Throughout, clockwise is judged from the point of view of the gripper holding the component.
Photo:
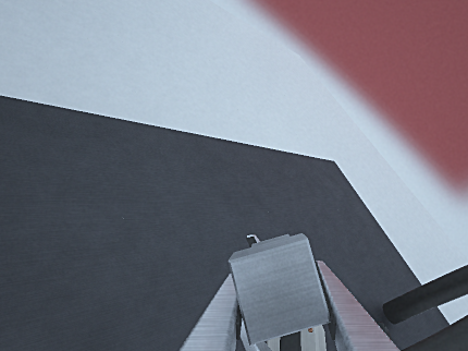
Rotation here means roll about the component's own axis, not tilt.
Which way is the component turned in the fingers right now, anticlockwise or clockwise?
anticlockwise
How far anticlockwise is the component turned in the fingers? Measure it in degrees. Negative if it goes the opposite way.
+15
